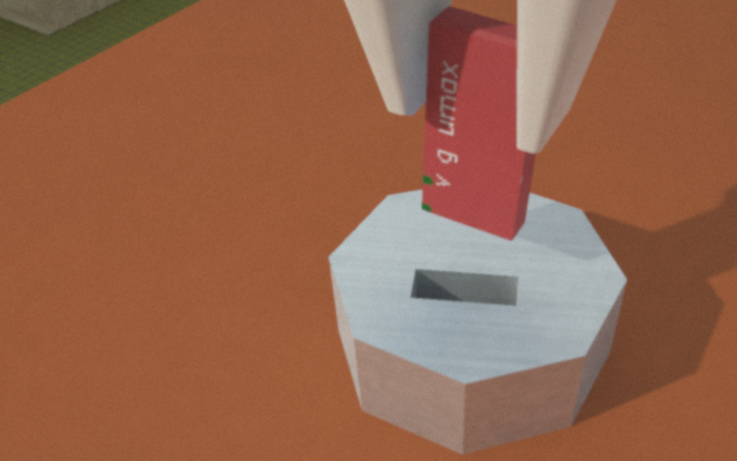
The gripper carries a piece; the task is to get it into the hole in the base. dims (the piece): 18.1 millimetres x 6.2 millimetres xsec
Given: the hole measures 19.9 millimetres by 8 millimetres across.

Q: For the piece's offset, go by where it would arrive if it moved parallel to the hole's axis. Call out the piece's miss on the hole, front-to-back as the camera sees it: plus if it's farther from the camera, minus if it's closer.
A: +6 mm
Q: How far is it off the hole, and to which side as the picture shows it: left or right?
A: 1 mm to the right
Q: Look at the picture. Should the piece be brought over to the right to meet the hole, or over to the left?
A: left
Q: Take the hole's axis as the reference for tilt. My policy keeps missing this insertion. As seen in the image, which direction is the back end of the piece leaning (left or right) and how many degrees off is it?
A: Right, 3 degrees
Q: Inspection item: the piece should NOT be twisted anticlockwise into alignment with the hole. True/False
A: False
